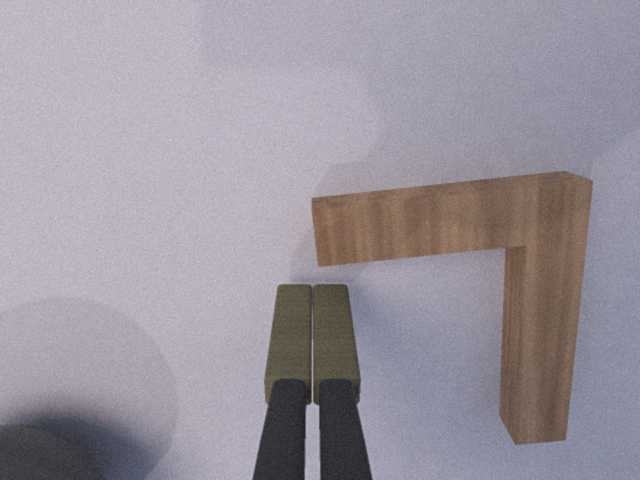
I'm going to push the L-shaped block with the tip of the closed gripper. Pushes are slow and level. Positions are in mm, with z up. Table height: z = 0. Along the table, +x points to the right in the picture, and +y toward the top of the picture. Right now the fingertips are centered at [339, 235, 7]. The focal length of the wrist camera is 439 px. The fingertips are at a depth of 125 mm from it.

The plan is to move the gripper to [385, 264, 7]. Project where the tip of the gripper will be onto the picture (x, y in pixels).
[486, 197]

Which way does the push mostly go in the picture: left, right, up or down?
right

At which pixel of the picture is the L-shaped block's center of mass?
[491, 280]

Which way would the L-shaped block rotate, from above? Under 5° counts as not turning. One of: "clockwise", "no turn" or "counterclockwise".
clockwise
